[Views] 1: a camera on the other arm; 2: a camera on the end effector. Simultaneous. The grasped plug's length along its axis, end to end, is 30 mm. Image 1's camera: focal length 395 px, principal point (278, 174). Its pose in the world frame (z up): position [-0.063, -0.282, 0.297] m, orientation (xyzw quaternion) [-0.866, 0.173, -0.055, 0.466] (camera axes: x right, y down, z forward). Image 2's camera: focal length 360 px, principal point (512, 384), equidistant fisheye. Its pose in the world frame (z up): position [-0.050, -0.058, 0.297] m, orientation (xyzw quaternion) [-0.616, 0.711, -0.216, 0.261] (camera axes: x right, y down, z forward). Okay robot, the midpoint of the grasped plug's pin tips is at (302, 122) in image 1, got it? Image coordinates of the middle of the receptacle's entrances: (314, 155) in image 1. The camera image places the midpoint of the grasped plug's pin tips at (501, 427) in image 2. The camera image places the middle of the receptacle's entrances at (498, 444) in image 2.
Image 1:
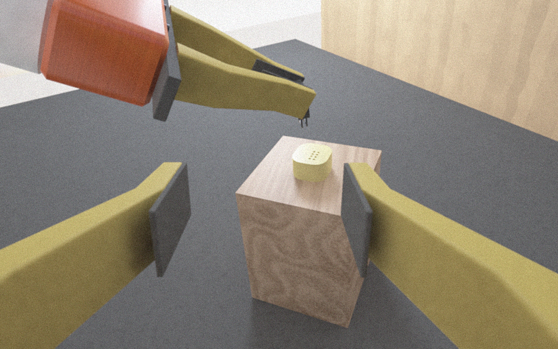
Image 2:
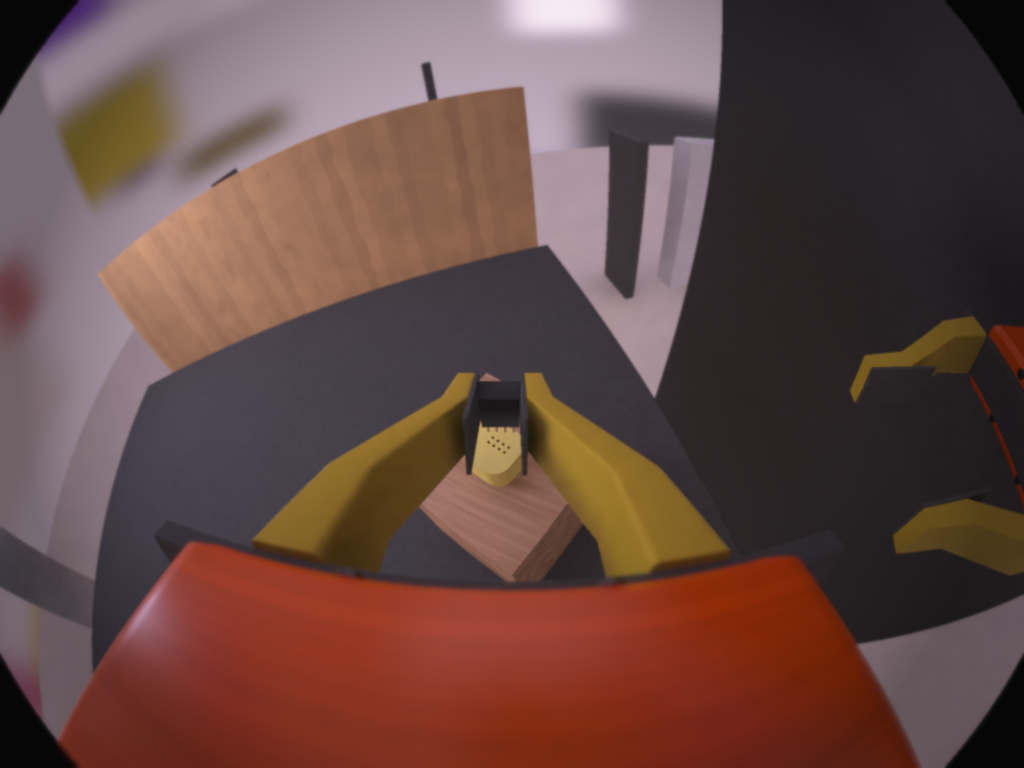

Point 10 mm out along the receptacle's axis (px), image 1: (313, 144)
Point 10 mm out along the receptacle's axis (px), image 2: (495, 434)
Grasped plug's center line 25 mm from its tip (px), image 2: (499, 396)
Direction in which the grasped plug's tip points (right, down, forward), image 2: [0.00, 0.55, 0.83]
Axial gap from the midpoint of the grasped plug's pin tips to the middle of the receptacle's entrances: 32.6 mm
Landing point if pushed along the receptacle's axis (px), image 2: (509, 461)
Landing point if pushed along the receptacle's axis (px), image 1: (303, 161)

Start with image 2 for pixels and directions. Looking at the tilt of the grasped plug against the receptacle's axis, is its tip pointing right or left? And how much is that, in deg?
Left, 5°

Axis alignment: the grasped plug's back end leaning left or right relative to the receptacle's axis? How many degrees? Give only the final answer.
Right, 5°

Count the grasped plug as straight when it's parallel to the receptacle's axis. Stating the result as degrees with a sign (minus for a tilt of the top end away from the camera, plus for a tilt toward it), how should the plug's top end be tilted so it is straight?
-7°

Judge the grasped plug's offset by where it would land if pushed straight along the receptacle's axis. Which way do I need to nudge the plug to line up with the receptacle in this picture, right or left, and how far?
Left, 3.2 mm

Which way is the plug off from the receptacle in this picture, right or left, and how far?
Right, 3.2 mm

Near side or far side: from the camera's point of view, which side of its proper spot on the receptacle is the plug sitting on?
Near side

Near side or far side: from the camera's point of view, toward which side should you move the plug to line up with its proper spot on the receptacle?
Far side

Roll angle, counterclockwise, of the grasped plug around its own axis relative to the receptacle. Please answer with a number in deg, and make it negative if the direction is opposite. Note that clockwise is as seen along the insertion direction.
38

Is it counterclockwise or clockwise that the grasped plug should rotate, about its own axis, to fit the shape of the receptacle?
Clockwise

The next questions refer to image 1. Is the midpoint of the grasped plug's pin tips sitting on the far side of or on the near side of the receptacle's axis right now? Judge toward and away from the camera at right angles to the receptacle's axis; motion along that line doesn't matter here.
Near side

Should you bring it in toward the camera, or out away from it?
Out away from it
